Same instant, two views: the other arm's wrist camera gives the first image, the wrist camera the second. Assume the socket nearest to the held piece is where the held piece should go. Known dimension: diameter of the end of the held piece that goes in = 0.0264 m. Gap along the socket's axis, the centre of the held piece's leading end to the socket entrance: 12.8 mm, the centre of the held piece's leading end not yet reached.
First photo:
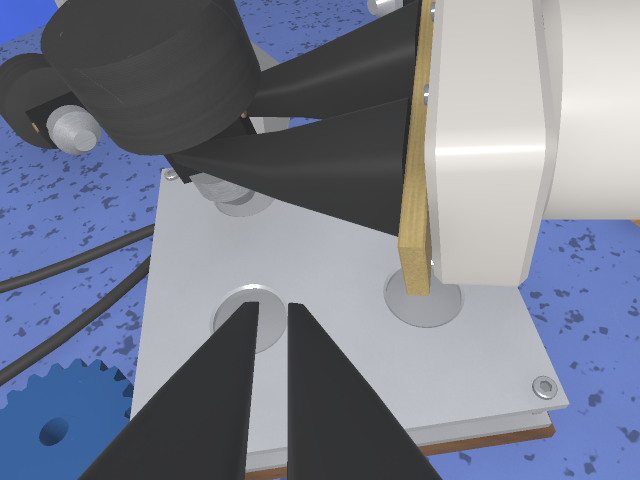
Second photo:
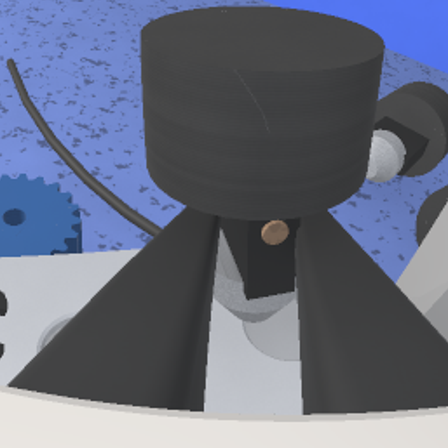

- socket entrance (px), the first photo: (245, 192)
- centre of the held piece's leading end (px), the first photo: (240, 193)
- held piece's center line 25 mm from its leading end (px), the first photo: (215, 149)
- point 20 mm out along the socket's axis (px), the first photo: (234, 158)
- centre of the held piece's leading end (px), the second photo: (252, 307)
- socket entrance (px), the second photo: (287, 323)
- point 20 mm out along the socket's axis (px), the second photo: (298, 283)
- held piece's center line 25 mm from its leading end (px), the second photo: (254, 239)
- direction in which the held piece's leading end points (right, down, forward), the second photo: [-0.08, 0.91, 0.41]
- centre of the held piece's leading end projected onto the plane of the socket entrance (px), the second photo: (248, 331)
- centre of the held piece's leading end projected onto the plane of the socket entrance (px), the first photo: (247, 213)
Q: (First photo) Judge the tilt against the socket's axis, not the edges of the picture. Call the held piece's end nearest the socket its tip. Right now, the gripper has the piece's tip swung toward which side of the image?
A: Right
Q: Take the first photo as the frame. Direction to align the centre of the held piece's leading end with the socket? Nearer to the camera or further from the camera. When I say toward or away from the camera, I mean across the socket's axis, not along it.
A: further
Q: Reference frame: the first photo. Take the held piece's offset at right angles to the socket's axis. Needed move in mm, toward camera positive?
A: -13 mm
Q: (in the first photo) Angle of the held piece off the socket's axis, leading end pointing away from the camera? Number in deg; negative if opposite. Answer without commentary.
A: 1
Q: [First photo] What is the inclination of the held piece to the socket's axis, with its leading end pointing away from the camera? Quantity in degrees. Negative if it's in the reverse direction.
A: 1
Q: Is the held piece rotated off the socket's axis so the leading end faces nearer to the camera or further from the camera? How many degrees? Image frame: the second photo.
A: 7 degrees nearer
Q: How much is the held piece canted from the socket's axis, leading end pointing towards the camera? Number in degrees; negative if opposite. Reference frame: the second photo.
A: 7
